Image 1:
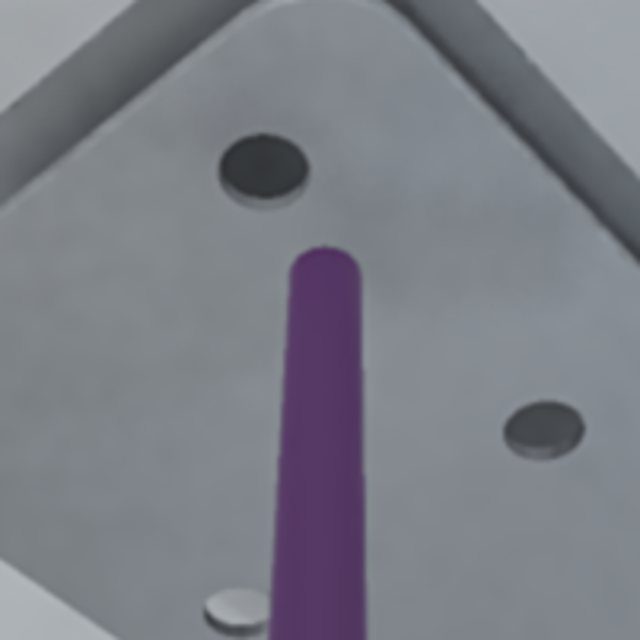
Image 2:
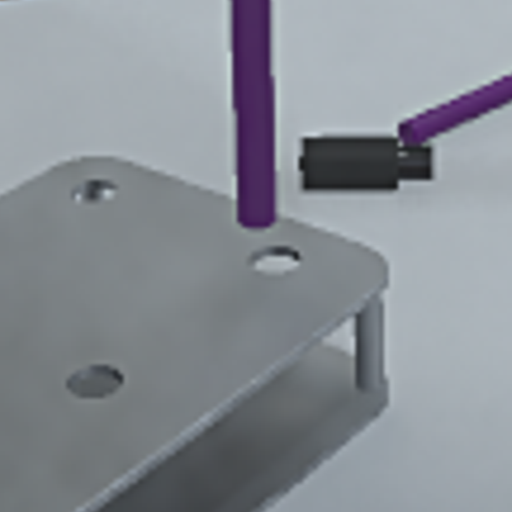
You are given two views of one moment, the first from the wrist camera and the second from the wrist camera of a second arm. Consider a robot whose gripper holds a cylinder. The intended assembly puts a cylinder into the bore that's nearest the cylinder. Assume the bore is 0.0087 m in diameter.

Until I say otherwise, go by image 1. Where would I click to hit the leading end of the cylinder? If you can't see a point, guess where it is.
(325, 273)
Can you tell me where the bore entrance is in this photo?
(264, 172)
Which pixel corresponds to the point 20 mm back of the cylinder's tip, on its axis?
(322, 425)
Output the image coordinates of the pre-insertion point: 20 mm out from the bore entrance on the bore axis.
(257, 307)
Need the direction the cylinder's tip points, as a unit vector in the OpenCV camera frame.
[0.02, -0.52, 0.85]
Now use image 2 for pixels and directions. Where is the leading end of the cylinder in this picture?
(257, 222)
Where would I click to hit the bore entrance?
(275, 259)
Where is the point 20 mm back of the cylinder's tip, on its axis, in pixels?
(254, 109)
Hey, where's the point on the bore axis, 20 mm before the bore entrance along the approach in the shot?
(269, 154)
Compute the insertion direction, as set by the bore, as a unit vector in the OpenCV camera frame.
[0.10, 0.86, 0.49]
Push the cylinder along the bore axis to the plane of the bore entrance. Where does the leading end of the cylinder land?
(260, 278)
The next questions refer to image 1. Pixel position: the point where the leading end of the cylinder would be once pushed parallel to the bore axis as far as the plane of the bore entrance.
(324, 203)
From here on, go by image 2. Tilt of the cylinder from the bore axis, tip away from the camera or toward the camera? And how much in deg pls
toward, 1°
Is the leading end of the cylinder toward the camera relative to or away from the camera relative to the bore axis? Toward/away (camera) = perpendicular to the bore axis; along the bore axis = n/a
toward
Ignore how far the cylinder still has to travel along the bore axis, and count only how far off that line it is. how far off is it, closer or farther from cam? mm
closer, 6 mm
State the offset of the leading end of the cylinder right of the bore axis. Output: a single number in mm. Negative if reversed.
-3
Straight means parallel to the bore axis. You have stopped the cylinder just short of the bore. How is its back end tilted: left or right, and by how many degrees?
Right, 2°
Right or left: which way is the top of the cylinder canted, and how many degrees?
Right, 2 degrees
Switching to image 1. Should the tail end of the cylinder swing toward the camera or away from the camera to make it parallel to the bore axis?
away
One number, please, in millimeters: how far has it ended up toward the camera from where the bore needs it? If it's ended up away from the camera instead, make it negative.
-3 mm
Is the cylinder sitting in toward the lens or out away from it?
out
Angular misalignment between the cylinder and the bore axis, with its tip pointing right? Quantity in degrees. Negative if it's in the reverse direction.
+1
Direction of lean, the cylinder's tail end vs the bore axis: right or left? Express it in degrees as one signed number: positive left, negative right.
+1
